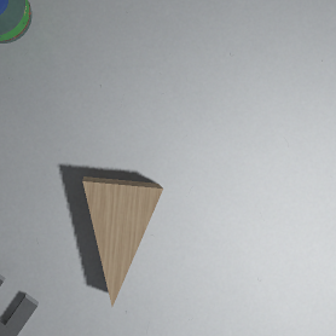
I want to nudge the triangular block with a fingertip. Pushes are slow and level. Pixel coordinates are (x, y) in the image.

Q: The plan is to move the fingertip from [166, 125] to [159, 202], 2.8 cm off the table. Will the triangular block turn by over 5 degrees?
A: Yes.

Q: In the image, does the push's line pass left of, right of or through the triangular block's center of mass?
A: Right of it
